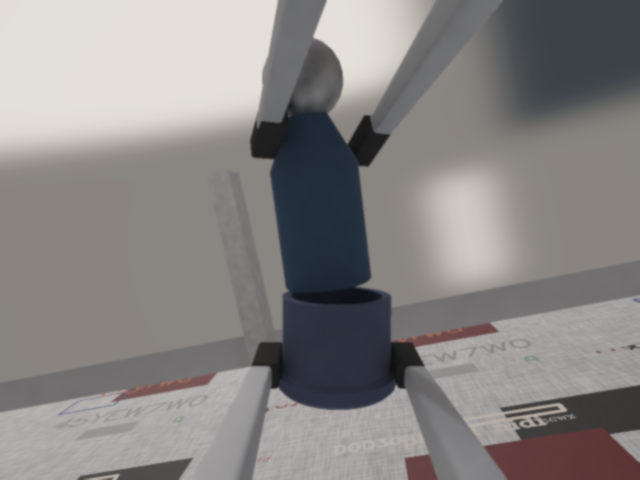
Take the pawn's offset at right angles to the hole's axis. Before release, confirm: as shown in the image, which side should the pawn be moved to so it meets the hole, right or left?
Right
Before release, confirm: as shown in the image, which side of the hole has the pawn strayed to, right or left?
Left
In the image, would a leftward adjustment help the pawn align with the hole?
No
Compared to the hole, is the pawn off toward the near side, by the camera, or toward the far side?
Toward the far side, 6.0 mm.
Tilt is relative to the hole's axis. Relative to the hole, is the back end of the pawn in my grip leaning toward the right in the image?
No
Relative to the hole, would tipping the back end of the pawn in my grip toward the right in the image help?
Yes
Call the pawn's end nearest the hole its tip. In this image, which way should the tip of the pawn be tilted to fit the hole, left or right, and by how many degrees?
Left, 7 degrees
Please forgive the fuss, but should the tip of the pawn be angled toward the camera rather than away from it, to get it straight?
Yes
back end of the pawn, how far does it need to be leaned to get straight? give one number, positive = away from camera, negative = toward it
+3°
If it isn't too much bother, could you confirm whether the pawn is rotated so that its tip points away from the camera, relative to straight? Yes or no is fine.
Yes
